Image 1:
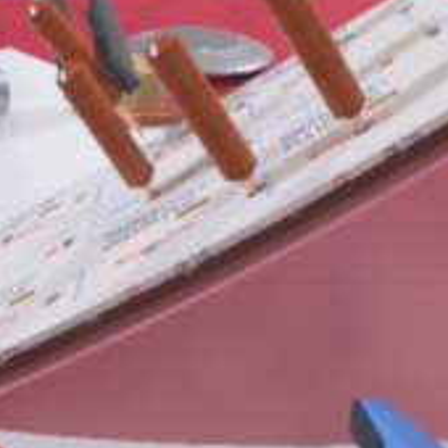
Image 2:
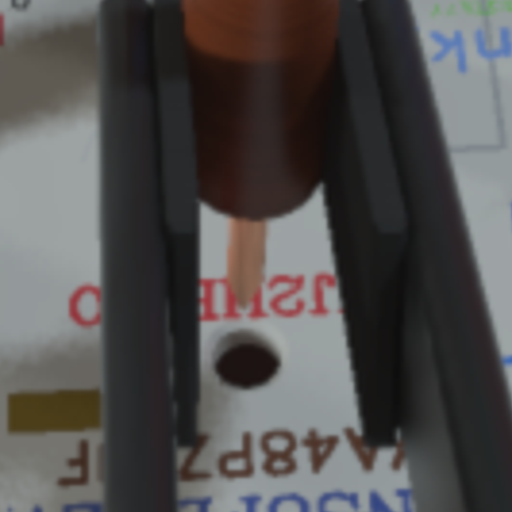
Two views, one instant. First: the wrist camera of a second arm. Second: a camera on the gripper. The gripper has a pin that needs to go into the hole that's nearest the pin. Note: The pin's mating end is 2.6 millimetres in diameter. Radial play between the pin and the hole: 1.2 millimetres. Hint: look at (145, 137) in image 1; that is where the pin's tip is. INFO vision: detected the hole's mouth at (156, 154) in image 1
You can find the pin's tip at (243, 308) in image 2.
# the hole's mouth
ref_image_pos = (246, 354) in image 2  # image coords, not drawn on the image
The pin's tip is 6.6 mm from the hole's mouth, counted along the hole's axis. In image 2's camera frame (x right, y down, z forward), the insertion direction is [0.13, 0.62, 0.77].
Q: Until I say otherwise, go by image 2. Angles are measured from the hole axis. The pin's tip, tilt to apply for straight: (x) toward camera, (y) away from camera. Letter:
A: y

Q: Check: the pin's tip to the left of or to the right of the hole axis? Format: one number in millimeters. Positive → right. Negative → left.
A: 0

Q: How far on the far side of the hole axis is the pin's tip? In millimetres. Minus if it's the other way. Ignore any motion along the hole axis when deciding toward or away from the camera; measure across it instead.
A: 0

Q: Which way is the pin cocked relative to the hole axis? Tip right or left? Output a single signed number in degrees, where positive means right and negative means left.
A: -5

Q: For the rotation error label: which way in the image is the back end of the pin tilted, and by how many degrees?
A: Right, 5°
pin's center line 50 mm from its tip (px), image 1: (43, 15)
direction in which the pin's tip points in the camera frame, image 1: [0.60, 0.76, 0.24]
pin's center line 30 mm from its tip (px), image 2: (260, 38)
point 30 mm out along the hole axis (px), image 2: (225, 121)
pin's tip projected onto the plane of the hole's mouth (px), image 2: (247, 354)
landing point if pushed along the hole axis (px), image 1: (156, 154)

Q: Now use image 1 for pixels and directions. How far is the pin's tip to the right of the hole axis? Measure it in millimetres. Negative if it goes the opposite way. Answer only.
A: 0

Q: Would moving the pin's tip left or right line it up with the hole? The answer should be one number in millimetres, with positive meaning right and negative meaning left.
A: 0
